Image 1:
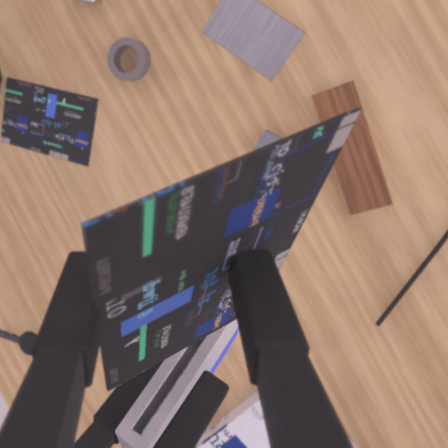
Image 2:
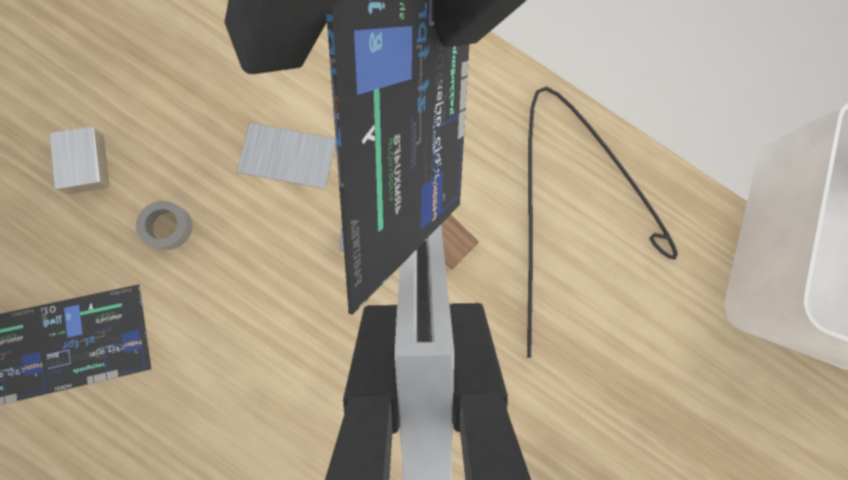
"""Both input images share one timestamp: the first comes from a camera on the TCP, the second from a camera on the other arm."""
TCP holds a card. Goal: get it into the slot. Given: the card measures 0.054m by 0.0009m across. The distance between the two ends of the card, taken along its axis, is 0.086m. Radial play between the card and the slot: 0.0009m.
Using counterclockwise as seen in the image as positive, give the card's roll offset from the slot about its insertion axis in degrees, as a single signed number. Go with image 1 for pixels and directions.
-25

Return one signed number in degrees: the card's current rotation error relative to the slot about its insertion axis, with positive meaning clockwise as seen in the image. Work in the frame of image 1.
25

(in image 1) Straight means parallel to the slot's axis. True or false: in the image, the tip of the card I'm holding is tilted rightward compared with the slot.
False

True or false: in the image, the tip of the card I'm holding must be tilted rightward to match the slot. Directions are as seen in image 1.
True

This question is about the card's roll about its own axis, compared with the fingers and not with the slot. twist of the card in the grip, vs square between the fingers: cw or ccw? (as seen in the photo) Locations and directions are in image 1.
ccw

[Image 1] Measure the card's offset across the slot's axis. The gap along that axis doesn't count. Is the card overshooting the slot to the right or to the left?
left

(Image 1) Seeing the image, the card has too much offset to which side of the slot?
The left
